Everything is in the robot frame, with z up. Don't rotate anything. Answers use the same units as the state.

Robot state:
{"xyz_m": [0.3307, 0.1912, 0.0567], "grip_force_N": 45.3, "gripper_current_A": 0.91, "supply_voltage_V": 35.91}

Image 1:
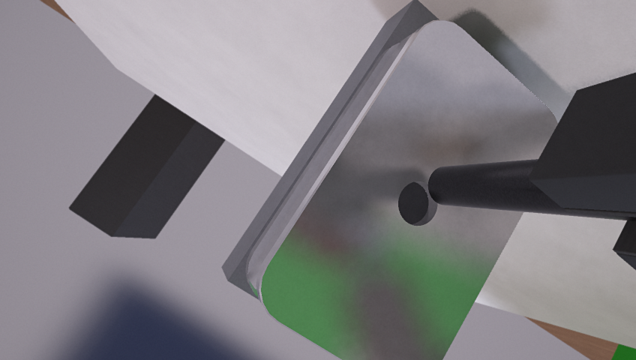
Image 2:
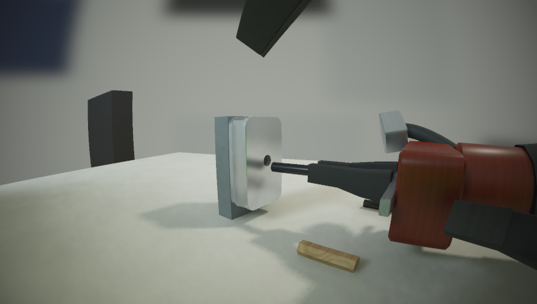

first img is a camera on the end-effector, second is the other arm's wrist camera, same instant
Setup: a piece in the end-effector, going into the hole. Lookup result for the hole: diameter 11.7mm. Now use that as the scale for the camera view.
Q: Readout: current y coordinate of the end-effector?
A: 0.1912 m
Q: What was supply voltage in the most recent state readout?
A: 35.91 V
